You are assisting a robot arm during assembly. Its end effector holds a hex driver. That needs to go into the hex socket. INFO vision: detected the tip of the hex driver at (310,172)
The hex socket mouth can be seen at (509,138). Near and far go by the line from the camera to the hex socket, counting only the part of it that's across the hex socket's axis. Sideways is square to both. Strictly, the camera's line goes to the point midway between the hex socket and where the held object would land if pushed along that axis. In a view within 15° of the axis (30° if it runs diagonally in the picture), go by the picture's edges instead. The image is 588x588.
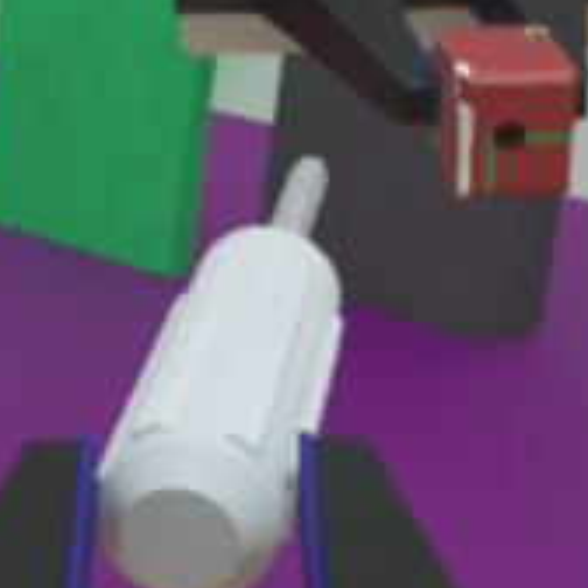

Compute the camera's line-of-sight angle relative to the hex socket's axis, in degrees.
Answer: 22.5°
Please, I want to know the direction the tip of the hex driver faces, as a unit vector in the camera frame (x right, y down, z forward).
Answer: [0.19, -0.34, 0.92]
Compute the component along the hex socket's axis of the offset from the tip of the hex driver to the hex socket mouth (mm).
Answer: 12.5 mm
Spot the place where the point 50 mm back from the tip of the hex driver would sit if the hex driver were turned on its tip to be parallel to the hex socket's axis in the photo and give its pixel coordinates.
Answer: (347,331)
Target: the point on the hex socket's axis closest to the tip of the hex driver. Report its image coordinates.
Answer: (526,168)
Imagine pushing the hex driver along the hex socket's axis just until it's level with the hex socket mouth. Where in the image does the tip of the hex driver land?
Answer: (303,141)
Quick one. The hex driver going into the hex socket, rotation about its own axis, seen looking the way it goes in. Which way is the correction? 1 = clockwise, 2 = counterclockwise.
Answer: 1
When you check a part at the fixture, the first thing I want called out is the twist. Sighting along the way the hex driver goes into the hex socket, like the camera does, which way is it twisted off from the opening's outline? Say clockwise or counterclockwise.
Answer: counterclockwise
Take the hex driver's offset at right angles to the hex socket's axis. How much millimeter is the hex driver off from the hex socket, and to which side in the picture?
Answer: 27.7 mm to the left
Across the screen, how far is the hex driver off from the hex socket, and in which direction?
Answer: 27.7 mm to the left
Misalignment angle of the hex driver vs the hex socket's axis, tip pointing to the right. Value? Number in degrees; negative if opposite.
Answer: 11.1
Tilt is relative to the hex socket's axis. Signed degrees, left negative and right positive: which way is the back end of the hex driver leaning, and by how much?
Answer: -11.1°
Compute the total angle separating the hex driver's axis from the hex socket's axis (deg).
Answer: 11.9°
